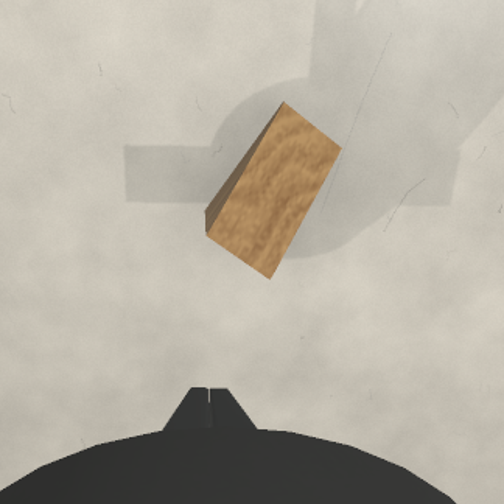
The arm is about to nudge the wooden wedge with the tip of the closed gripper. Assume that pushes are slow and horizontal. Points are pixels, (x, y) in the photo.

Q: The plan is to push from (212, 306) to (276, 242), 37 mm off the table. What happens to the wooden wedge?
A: It slides, and turns counterclockwise by about 25° (seen from above).
